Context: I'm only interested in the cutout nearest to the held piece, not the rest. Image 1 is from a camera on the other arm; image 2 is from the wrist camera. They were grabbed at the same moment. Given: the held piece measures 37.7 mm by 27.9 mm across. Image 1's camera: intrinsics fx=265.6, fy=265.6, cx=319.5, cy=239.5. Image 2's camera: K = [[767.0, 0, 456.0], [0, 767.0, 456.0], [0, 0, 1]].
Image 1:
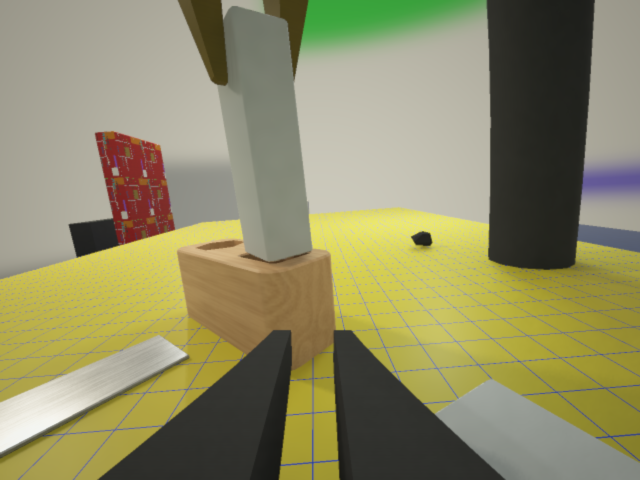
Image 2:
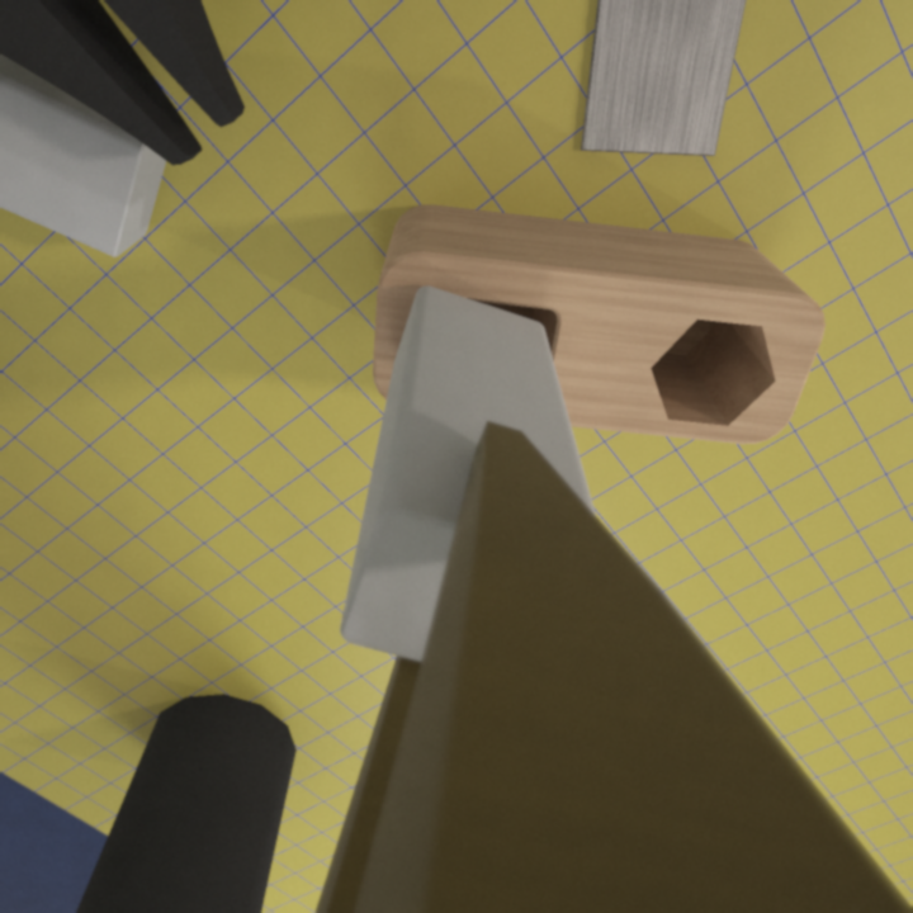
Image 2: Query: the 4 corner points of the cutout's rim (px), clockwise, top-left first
(425, 296), (559, 311), (542, 400), (416, 387)
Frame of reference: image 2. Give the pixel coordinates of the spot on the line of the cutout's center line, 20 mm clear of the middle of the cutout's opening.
(487, 380)
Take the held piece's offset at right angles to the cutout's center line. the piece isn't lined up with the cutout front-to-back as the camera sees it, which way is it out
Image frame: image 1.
forward, toward the camera
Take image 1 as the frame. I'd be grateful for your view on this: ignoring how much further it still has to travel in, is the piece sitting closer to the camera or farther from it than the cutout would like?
closer
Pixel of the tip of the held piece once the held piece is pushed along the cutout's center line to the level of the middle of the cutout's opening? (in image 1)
(278, 255)
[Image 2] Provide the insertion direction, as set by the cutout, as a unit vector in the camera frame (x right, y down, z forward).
[0.01, -0.52, 0.85]
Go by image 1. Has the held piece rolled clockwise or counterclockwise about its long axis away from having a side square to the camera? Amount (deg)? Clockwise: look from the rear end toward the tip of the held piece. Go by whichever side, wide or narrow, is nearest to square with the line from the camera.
Counterclockwise, 24 deg
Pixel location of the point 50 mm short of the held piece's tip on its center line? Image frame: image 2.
(469, 427)
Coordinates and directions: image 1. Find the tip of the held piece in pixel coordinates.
(277, 251)
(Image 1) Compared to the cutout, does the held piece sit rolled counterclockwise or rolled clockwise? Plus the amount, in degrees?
Clockwise, 12 deg
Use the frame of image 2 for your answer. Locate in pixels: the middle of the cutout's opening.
(486, 350)
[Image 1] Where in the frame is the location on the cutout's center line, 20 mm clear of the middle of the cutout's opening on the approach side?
(270, 221)
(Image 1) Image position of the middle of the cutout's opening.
(274, 253)
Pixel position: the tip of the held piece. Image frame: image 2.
(468, 348)
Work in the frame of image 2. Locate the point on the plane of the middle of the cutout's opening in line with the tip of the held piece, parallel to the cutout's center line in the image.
(468, 345)
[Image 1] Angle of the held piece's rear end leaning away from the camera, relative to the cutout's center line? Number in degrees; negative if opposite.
-1
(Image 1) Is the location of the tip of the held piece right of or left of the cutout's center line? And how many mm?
Right, 2.3 mm
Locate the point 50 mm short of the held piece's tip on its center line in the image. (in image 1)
(265, 163)
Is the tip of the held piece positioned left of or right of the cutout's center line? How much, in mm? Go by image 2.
Left, 5.1 mm
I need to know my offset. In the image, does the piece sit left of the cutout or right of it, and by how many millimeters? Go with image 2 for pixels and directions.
Left of it, 5.1 mm
